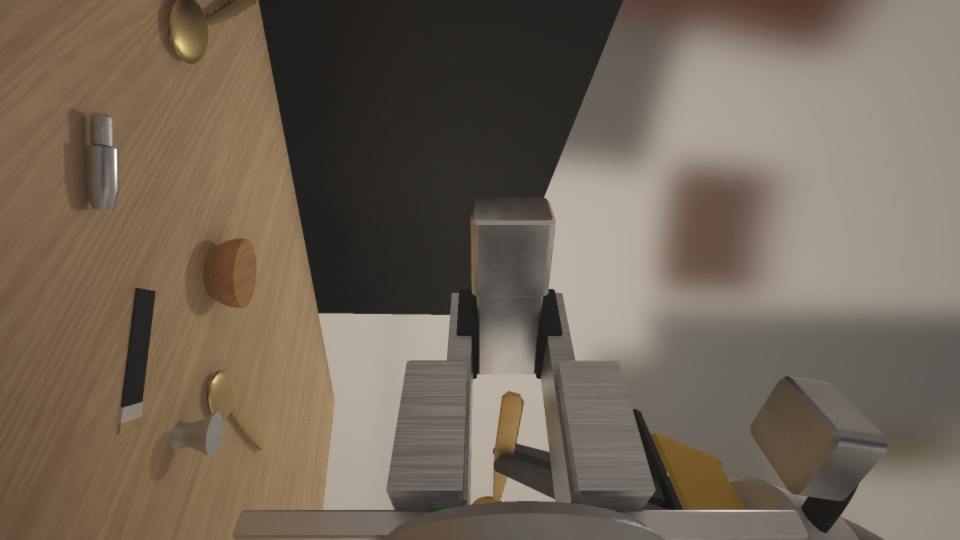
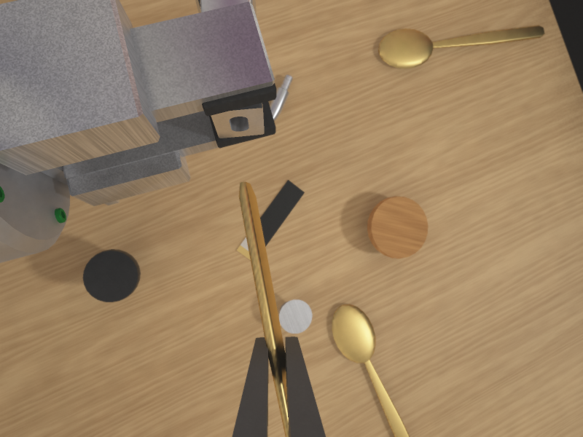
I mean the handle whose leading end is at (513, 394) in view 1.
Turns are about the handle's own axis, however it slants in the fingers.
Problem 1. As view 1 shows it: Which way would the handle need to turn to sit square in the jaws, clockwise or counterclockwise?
Counterclockwise
